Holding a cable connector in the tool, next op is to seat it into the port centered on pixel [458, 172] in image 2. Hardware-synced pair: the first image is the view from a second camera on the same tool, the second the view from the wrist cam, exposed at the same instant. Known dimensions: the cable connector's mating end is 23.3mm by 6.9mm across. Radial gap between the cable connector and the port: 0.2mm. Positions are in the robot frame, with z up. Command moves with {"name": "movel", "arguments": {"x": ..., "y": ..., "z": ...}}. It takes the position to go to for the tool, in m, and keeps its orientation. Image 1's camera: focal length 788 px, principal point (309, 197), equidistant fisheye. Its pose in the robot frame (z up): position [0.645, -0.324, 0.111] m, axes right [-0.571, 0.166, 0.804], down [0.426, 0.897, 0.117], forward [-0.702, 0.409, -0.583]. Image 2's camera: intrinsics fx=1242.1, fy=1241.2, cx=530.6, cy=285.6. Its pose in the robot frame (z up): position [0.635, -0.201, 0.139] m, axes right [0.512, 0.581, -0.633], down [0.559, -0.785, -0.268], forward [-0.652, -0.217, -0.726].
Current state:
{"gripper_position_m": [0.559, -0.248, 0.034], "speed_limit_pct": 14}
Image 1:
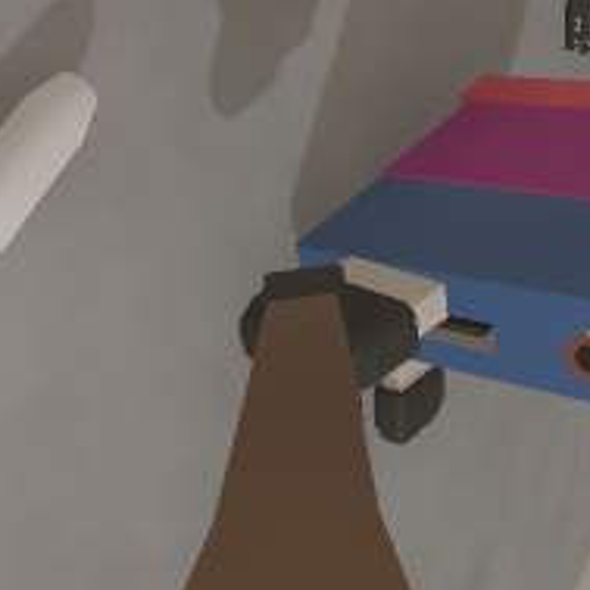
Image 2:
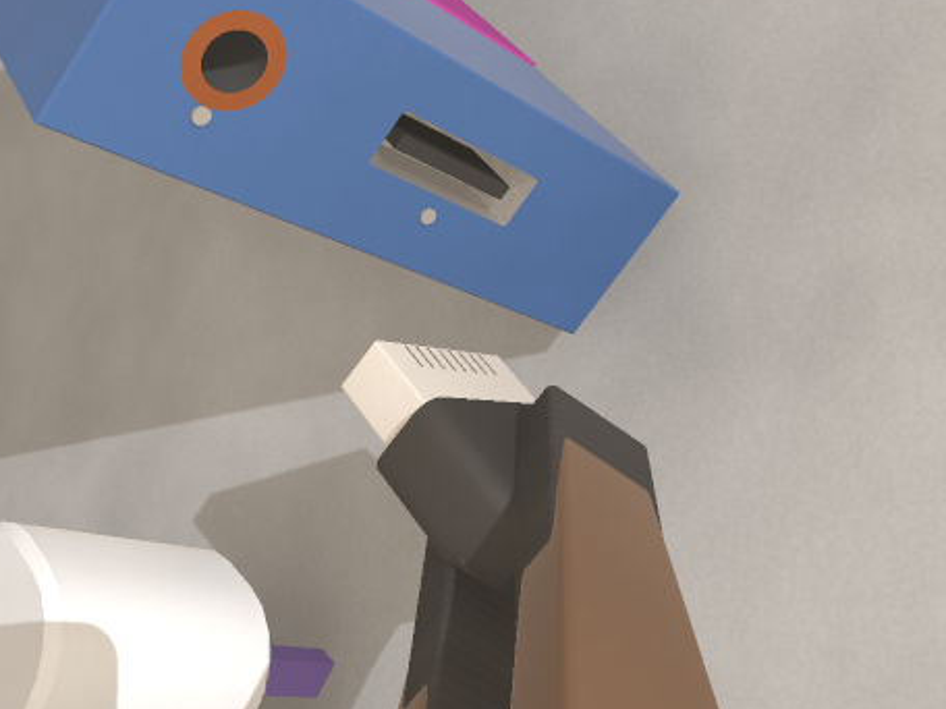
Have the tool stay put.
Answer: {"name": "movel", "arguments": {"x": 0.559, "y": -0.248, "z": 0.034}}

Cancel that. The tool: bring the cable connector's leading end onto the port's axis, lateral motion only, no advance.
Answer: {"name": "movel", "arguments": {"x": 0.559, "y": -0.229, "z": 0.034}}
